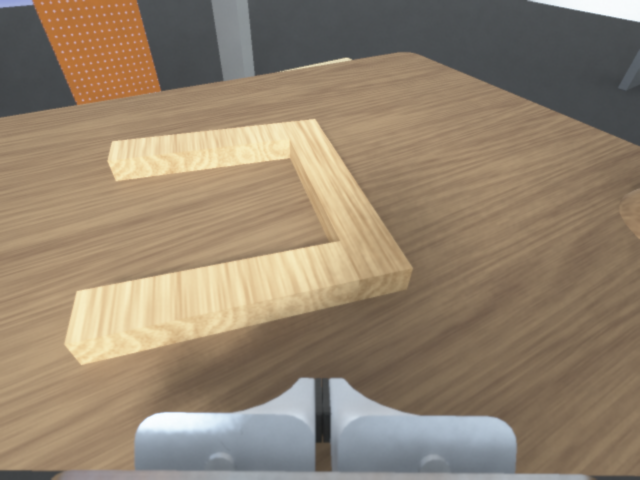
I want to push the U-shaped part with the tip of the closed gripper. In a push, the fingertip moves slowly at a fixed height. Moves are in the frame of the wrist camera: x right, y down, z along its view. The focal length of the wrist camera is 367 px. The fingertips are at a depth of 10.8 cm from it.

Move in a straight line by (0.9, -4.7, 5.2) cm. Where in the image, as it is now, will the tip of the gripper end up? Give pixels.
(341, 232)

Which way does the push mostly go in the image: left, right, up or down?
up

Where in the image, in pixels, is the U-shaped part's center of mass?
(262, 198)

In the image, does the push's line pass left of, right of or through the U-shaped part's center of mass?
Right of it

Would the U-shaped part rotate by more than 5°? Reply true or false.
true

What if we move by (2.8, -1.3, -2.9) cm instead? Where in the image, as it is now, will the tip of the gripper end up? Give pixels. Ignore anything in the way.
(452, 386)

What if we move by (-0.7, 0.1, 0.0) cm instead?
(297, 393)

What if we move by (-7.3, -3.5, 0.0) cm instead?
(71, 270)

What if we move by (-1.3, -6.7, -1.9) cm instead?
(266, 146)
